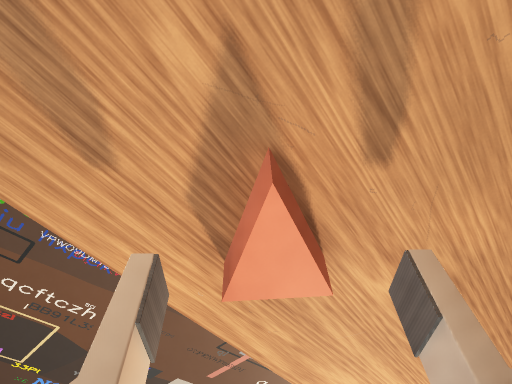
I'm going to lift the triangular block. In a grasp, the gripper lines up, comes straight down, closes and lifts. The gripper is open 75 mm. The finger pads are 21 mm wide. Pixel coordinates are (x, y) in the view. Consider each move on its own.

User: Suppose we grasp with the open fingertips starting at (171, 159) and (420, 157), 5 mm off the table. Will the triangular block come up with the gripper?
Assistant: Yes.

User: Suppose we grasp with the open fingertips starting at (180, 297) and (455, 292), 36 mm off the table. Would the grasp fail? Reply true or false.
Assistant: true

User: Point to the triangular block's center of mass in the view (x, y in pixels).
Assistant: (274, 246)
